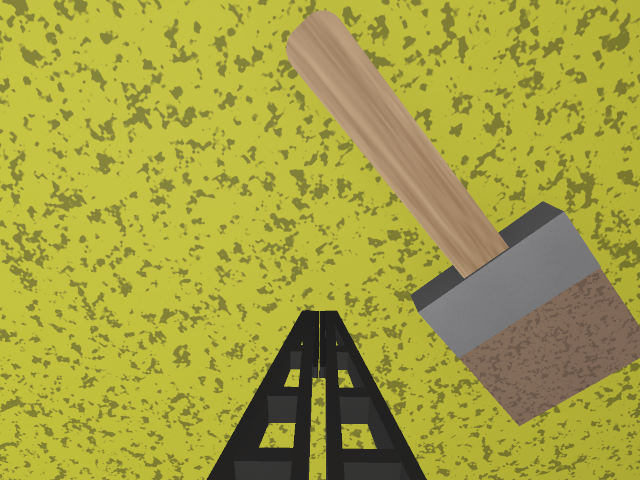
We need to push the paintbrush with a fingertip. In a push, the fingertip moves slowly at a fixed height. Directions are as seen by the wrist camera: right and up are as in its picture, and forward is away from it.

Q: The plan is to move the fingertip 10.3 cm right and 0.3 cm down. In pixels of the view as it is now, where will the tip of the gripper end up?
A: (593, 322)

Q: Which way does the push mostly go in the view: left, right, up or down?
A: right

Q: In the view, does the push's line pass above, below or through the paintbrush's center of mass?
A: Below it

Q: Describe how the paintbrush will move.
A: It slides, and turns counterclockwise by about 25° (seen from above).
